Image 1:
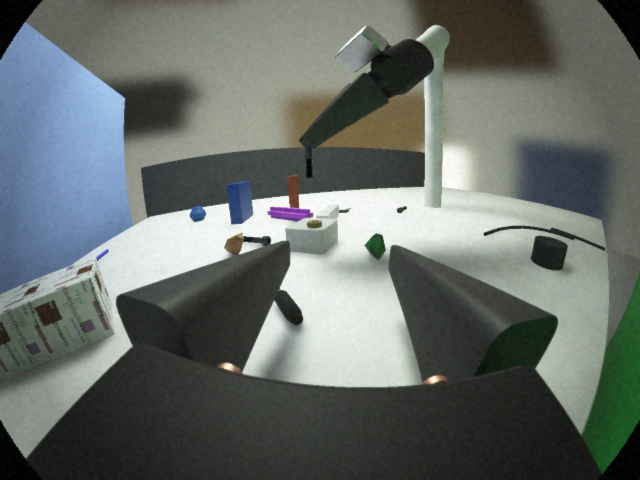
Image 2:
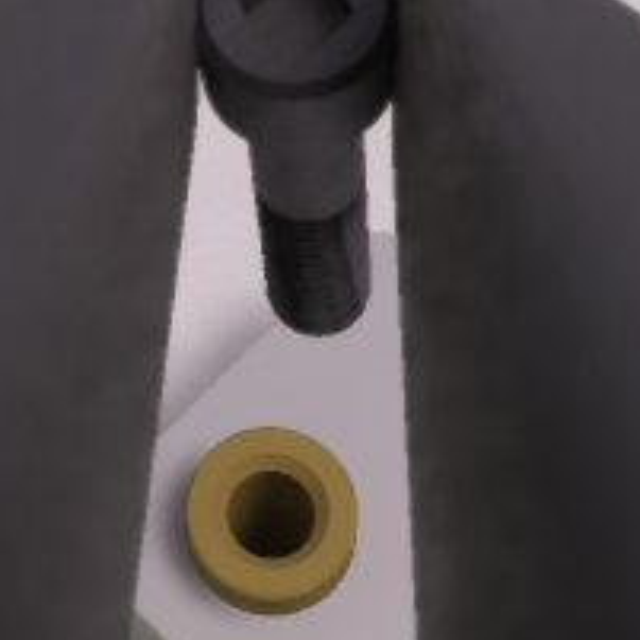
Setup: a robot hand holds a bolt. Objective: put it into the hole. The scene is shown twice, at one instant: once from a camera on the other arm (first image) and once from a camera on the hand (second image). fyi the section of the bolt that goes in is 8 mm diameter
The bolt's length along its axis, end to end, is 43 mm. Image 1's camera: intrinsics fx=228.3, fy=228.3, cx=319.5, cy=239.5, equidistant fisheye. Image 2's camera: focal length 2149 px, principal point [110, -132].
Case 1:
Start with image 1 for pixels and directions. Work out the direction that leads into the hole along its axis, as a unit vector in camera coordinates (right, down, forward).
[0.05, 0.95, 0.30]
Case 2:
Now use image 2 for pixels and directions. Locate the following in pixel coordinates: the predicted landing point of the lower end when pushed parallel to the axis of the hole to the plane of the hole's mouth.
[304, 493]
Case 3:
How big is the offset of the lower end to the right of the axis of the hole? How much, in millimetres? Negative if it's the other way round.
3.0
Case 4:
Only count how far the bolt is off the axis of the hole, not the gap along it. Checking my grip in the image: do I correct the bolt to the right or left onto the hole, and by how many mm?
Left, 3.0 mm
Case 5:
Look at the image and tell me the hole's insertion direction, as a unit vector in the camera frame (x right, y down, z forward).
[0.05, 0.56, 0.83]
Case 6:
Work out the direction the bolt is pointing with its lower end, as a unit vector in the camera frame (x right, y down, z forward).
[0.11, 0.56, 0.82]
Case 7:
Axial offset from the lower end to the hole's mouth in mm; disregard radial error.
48.3 mm
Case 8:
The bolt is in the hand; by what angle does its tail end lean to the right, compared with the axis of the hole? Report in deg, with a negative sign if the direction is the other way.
-3.5
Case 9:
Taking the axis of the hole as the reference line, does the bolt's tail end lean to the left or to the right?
Left
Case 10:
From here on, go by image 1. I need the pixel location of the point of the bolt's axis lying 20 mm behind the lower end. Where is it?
[308, 159]
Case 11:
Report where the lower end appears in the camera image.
[309, 177]
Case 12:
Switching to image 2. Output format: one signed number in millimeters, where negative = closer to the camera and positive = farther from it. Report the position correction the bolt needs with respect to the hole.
-1.8
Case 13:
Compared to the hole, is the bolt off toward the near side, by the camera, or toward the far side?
Toward the far side, 1.8 mm.
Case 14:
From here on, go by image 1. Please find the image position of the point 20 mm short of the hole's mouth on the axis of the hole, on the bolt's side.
[313, 203]
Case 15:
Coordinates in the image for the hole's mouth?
[314, 221]
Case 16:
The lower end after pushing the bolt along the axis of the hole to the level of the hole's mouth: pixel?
[312, 221]
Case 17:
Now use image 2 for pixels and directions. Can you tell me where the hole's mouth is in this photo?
[271, 510]
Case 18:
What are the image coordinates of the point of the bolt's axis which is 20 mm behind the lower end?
[308, 173]
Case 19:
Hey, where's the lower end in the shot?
[318, 289]
